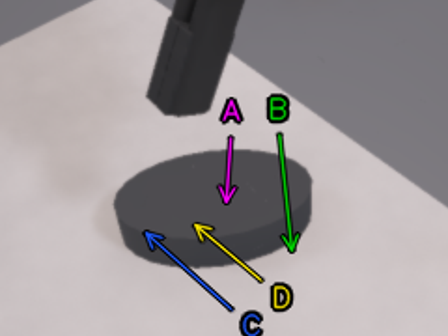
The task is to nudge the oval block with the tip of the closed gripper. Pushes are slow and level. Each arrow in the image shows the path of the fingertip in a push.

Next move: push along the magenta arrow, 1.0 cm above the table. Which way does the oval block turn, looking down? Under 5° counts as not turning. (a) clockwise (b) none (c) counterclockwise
a
